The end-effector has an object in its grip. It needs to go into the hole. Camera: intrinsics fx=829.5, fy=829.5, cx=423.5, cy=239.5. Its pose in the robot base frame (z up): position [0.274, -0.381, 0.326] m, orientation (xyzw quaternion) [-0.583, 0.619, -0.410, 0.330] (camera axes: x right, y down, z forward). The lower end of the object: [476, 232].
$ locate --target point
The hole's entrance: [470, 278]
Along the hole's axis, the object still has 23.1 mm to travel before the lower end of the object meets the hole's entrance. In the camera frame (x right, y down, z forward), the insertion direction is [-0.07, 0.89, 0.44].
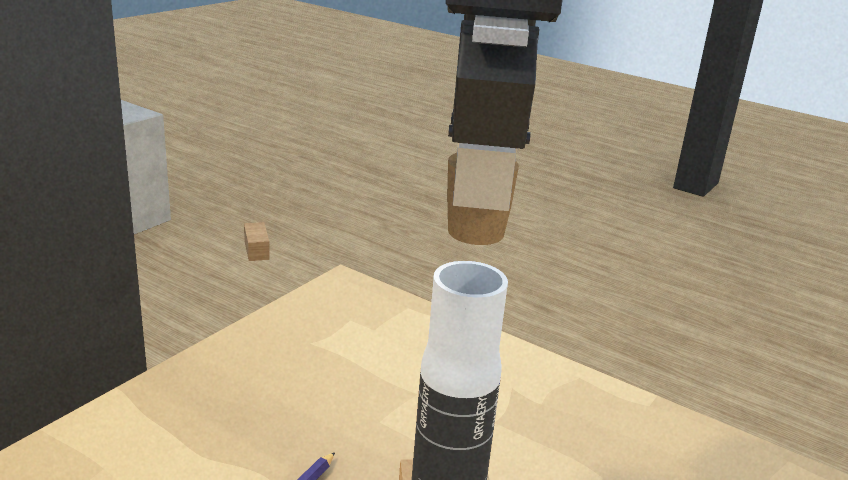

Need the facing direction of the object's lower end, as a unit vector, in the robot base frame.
[0.00, 0.00, -1.00]
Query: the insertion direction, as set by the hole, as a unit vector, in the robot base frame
[0.00, 0.00, -1.00]
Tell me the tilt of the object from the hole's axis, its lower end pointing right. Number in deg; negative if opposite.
0
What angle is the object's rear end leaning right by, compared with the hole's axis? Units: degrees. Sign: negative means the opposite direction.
0
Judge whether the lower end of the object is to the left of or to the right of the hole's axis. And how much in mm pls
0.1 mm right
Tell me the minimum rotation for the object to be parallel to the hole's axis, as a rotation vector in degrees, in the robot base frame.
[0, 0, 0]
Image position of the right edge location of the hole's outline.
[502, 281]
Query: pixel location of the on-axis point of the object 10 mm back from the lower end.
[478, 211]
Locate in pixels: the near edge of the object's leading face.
[474, 244]
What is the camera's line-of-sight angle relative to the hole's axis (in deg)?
61
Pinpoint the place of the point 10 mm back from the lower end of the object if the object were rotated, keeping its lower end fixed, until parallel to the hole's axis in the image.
[478, 211]
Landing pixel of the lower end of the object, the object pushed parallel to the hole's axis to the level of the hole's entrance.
[471, 278]
